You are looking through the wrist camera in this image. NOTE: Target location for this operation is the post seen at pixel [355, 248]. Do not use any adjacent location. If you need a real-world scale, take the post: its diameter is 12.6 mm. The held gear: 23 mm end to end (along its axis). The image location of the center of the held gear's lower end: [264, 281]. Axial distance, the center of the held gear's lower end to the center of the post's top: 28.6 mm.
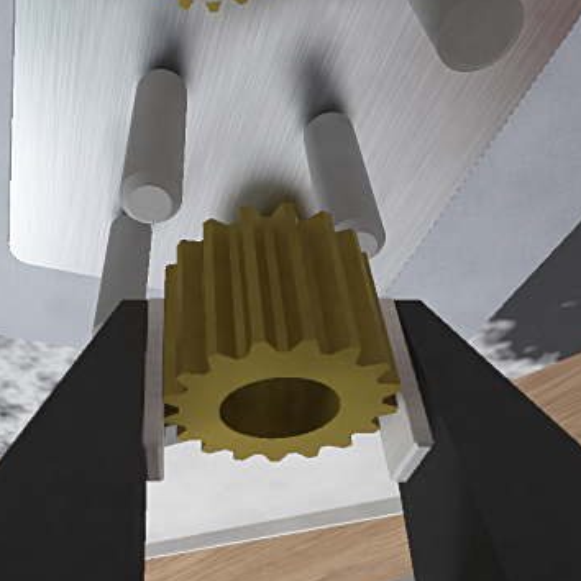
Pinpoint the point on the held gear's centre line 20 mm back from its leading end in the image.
[276, 391]
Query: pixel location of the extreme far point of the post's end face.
[357, 263]
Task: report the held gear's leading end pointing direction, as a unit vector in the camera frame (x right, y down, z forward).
[0.00, -0.80, 0.60]
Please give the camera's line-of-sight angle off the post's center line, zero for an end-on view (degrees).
42°
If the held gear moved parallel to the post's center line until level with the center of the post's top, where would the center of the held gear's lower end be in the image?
[255, 174]
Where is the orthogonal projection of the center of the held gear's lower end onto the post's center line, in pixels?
[382, 355]
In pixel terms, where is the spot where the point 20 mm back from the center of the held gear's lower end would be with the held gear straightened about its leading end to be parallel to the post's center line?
[273, 385]
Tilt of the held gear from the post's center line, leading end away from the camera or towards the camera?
towards
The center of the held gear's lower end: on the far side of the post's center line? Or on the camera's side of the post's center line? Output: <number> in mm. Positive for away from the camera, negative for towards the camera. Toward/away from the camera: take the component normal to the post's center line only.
-23
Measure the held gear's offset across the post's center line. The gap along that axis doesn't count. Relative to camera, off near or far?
Near
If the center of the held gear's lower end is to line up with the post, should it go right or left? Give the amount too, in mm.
right, 17 mm
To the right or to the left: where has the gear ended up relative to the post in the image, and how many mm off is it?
To the left, 17 mm
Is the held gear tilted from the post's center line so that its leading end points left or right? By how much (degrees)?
left, 1°
